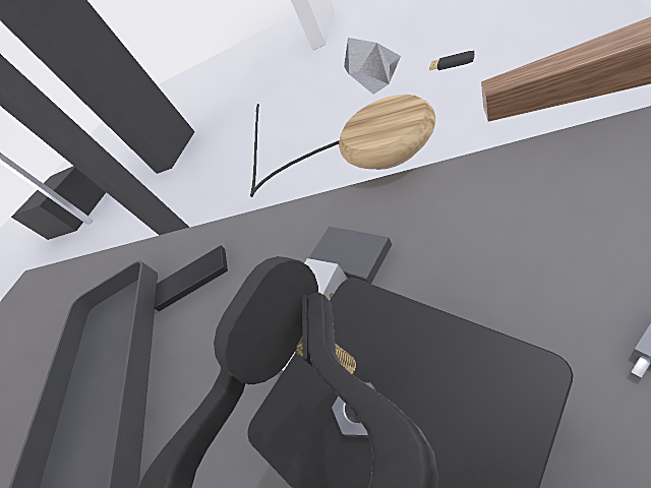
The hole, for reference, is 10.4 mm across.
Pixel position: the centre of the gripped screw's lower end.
(345, 366)
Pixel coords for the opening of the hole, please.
(356, 407)
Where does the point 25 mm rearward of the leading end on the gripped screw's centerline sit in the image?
(310, 343)
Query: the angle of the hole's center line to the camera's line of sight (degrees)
24.0
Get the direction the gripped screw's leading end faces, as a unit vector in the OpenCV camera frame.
[0.51, 0.56, 0.65]
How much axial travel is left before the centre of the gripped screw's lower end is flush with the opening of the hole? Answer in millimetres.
11 mm
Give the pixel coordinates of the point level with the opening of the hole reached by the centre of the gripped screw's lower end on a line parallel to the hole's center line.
(354, 376)
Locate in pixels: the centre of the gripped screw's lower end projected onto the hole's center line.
(346, 399)
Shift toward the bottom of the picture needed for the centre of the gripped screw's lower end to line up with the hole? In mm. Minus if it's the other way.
12
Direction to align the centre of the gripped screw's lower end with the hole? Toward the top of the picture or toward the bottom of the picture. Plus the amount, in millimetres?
12 mm down
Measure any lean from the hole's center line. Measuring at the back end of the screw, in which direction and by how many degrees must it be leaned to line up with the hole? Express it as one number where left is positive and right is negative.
-6.3°
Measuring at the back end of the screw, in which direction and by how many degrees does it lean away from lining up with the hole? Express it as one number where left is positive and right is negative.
+6.3°
